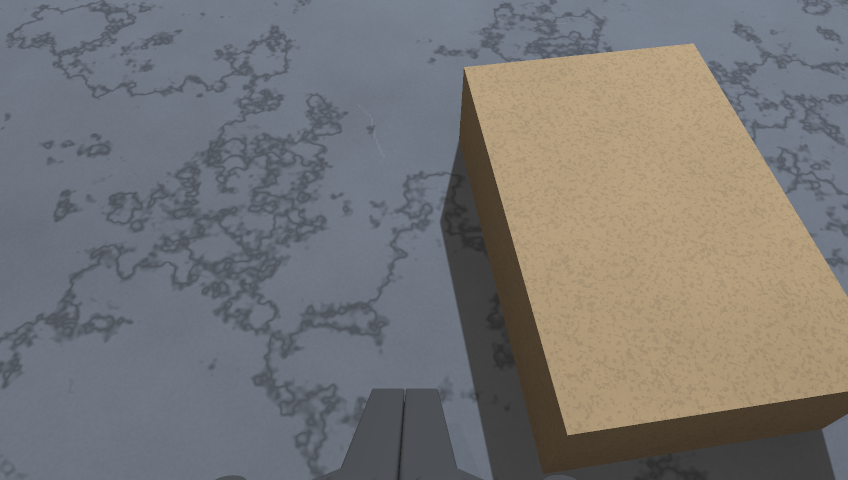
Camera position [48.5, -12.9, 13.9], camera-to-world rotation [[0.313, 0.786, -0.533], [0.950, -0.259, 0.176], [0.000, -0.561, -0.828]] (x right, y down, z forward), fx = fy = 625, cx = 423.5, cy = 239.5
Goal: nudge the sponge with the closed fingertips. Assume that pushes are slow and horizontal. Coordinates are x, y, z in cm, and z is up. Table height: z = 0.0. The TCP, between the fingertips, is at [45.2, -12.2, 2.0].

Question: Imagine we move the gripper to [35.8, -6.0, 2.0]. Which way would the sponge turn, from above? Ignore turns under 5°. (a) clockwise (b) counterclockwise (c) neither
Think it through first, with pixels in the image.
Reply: The push goes from [405, 443] to [514, 59].
In the image, it goes mostly up.
The center of mass is at [627, 232]. Projected to the push's height, it's at [634, 216].
The push's line passes left of the center of mass.
Pushing up, left of the center of mass, turns it clockwise.
Answer: a

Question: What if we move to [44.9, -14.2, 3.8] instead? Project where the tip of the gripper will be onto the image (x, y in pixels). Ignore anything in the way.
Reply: [279, 434]
